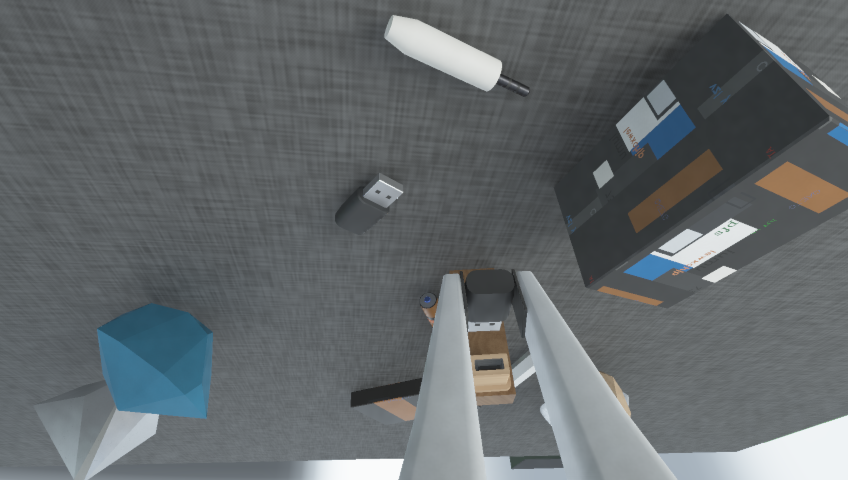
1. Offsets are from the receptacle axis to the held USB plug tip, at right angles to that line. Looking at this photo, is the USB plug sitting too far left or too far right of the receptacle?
It's sitting too far left.
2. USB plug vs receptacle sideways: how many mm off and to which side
5.1 mm, left
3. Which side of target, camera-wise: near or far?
Far.
